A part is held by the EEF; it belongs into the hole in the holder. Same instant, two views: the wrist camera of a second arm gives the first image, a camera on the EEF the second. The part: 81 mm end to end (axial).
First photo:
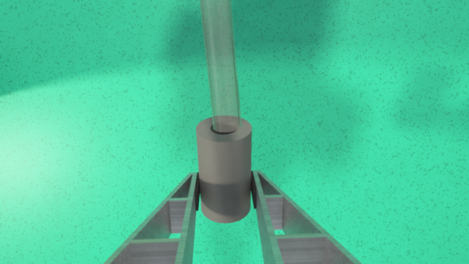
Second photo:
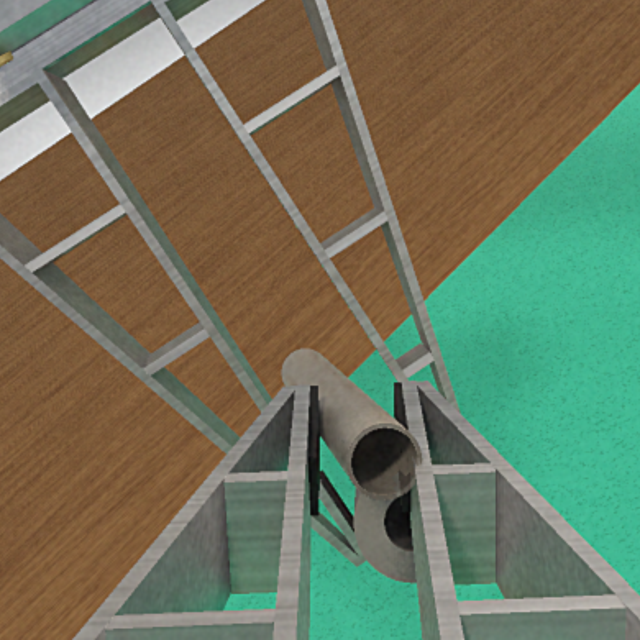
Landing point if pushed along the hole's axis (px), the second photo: (309, 370)
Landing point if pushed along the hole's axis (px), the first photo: (228, 179)
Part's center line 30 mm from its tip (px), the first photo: (216, 14)
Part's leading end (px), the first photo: (227, 127)
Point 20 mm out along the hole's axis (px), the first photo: (222, 77)
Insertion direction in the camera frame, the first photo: [0.01, 0.87, 0.49]
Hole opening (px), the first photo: (223, 127)
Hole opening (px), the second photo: (413, 522)
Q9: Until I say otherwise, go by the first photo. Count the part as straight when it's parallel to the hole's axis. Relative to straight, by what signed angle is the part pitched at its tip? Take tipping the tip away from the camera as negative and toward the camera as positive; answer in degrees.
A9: +8.9°
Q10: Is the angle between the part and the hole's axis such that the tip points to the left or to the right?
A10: Right
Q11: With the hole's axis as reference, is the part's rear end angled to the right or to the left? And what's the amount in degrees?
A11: Left, 4.1 degrees
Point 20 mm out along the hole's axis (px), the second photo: (418, 539)
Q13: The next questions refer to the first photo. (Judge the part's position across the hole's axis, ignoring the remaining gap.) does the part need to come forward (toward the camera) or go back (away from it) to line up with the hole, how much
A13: back, 32.1 mm
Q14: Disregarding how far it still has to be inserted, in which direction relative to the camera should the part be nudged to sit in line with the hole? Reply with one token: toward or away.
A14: away
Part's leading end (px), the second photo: (305, 372)
